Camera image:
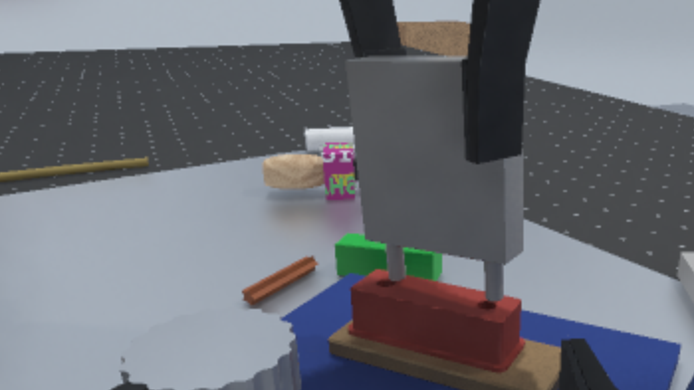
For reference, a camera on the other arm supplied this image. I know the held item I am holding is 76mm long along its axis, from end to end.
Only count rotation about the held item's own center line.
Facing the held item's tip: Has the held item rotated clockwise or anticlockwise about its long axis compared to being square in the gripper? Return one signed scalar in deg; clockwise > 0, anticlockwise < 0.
24
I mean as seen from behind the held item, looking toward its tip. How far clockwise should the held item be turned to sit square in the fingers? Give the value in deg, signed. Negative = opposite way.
24
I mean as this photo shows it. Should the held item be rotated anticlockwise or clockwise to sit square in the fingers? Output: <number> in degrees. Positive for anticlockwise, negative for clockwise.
-24
